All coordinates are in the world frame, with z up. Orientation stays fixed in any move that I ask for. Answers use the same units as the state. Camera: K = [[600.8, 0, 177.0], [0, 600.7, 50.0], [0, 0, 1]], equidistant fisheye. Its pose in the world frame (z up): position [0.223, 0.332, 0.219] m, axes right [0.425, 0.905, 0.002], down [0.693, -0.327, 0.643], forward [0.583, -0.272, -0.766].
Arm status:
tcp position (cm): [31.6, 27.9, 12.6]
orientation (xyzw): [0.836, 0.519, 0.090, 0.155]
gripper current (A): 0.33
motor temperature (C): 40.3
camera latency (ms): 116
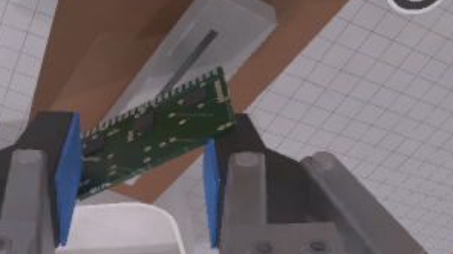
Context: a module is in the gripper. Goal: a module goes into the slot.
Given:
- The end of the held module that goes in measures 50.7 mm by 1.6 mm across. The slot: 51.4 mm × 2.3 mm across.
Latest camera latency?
116 ms
